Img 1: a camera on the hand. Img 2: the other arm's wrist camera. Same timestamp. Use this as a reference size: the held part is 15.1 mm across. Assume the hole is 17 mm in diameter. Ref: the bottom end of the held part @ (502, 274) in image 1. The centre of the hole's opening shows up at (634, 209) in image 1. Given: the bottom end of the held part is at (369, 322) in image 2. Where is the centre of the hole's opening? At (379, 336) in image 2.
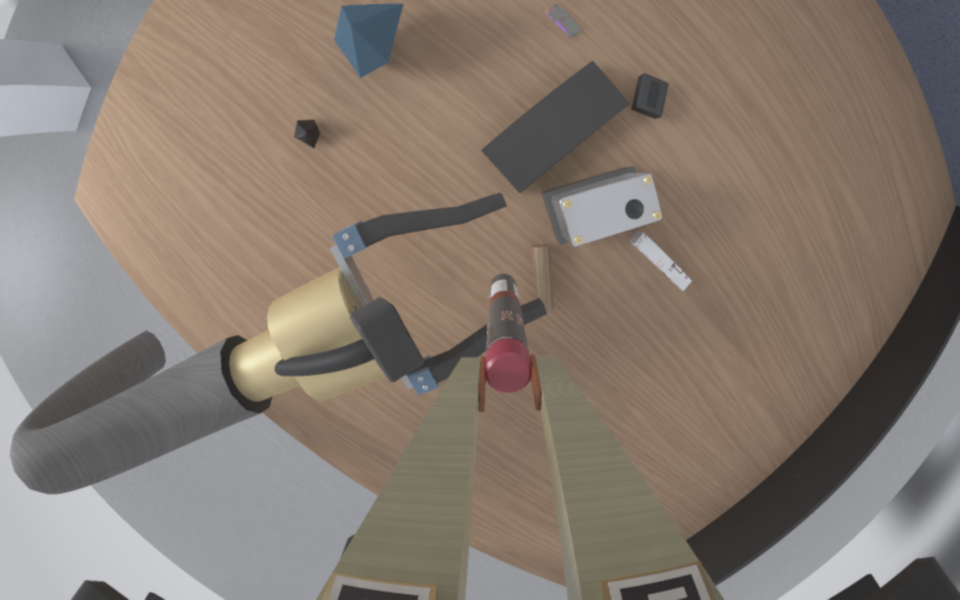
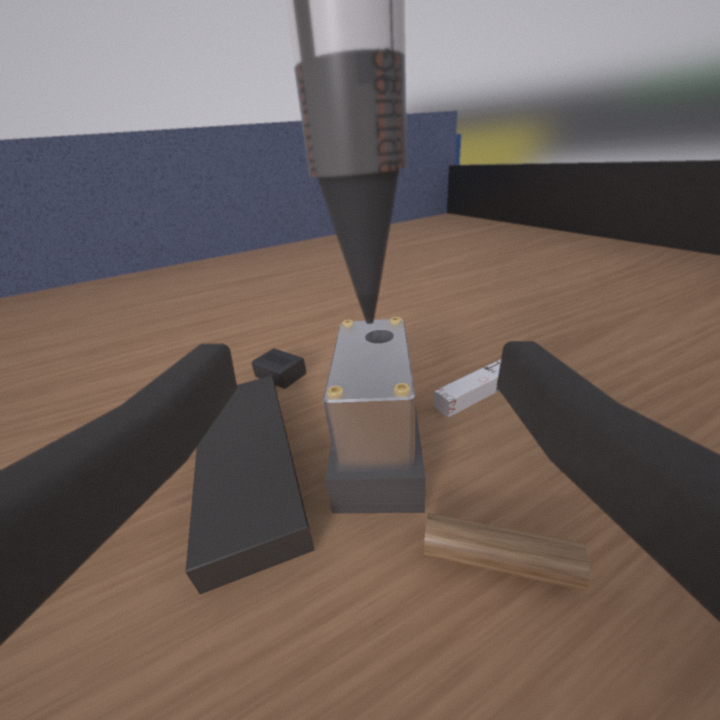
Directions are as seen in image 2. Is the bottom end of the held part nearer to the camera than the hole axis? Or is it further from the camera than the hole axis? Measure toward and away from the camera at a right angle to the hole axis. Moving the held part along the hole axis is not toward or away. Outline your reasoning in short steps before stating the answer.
Image 2: leading end at (369, 322), hole at (379, 336)
Image 1: leading end at (502, 274), hole at (634, 209)
Let g be the gap along the axis, d the offset away from image 2's camera, and s the offset to the right in image 2
s ≈ -2.5 mm
In image 2 it looks 2.8 mm out along the axis: 0.89 g + 0.46 d = 2.8
In image 1 it looks -69.1 mm out along the axis: 0.37 g + 0.79 d + 0.49 s = -69.1
Solving: g = 62.7 mm, d = -115.3 mm
So: nearer
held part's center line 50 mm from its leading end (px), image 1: (504, 300)
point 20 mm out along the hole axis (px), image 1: (643, 211)
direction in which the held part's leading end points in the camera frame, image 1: [0.04, -0.32, 0.95]
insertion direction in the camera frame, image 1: [0.04, -0.32, 0.95]
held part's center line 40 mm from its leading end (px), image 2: (348, 51)
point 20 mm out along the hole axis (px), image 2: (377, 303)
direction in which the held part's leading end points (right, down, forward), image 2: [0.09, 0.85, 0.52]
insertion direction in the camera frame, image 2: [0.09, 0.85, 0.52]
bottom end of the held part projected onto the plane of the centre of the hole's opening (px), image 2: (385, 520)
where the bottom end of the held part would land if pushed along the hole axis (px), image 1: (500, 254)
